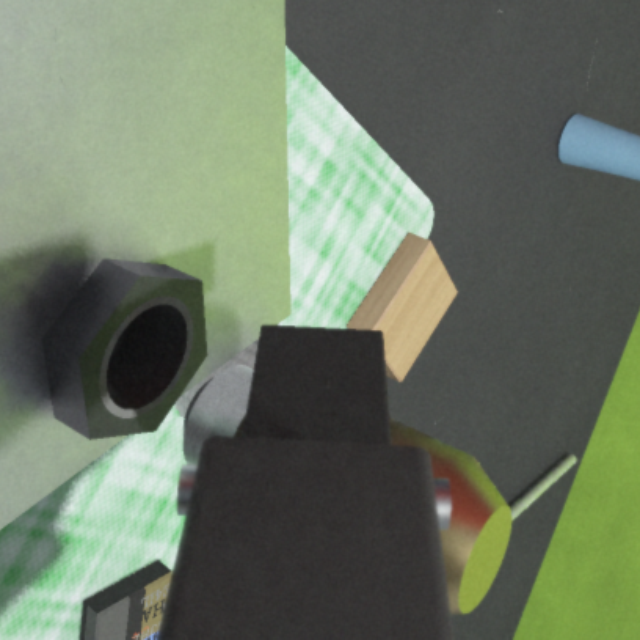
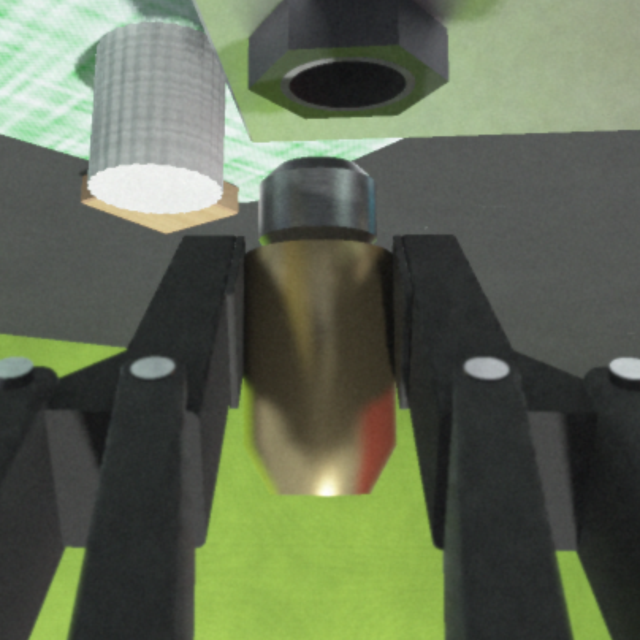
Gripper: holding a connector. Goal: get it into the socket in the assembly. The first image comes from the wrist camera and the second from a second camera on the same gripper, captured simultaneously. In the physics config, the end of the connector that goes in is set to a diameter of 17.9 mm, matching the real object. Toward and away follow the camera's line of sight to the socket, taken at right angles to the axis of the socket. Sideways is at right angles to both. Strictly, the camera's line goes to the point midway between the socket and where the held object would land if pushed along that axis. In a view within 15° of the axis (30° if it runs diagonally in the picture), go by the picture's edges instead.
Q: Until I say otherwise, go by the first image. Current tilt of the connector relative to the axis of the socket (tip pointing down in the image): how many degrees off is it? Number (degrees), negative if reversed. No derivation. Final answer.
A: 0
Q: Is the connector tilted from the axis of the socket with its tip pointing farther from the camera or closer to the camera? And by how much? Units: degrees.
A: 0°
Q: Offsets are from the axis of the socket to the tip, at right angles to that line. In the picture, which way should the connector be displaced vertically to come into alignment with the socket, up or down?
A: Up
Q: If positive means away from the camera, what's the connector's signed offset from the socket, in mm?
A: +3.6 mm
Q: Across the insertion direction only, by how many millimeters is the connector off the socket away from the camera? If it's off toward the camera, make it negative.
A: +3.6 mm
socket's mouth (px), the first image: x=148, y=357
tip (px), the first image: x=210, y=412
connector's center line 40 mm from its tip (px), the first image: x=426, y=527
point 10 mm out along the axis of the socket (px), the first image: x=192, y=379
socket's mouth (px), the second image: x=347, y=85
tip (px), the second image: x=317, y=169
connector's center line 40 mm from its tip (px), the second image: x=319, y=430
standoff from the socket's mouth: 13.5 mm
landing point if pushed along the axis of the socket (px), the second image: x=316, y=86
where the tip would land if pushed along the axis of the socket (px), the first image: x=150, y=380
